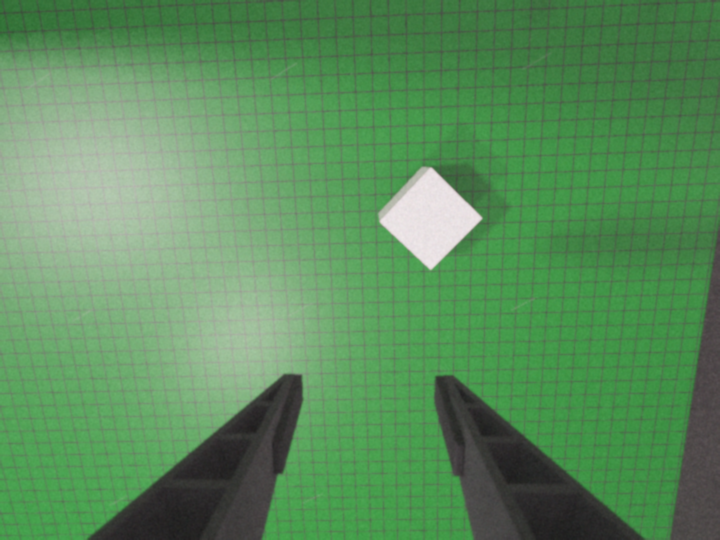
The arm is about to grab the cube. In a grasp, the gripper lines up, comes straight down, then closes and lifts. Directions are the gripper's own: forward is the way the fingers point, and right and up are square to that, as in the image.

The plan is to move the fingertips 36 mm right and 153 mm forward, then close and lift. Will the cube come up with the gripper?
No.

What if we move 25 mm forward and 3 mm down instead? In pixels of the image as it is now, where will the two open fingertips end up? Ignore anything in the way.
(314, 359) and (423, 360)

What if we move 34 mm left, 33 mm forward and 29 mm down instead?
(224, 415) and (323, 416)

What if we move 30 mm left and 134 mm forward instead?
(284, 270) and (348, 270)

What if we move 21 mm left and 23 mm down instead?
(233, 458) and (357, 460)

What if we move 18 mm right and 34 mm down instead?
(366, 492) and (490, 494)

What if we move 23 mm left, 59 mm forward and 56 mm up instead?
(260, 173) and (356, 173)
